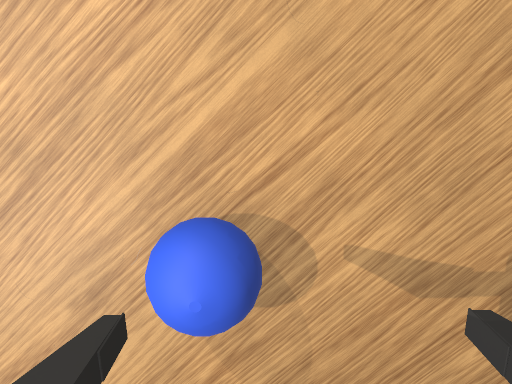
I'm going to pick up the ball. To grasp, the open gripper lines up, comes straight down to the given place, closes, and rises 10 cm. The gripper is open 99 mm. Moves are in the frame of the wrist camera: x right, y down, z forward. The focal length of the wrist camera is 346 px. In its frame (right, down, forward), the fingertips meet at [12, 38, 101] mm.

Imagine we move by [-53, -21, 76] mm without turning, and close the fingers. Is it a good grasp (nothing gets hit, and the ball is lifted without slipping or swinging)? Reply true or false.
false

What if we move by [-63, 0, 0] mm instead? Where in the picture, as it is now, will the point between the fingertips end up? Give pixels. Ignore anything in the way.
[79, 323]

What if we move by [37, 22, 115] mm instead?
[333, 289]

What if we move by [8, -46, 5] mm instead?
[320, 165]

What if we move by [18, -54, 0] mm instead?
[358, 139]

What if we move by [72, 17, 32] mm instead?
[473, 335]

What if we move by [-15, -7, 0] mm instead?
[243, 298]

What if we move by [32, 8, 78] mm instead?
[341, 281]

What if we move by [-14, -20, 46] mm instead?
[249, 235]
